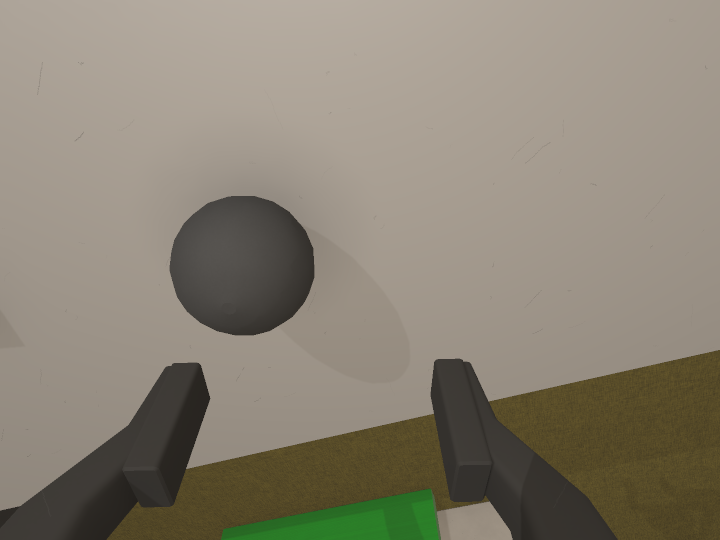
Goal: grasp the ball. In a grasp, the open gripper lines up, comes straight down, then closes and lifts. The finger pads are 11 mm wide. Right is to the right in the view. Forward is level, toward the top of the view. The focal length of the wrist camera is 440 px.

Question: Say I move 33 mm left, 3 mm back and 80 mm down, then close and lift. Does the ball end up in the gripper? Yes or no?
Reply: No

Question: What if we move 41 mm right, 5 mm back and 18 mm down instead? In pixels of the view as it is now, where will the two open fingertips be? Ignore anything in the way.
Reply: [363, 346] and [558, 343]

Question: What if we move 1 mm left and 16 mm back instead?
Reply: [214, 420] and [424, 417]
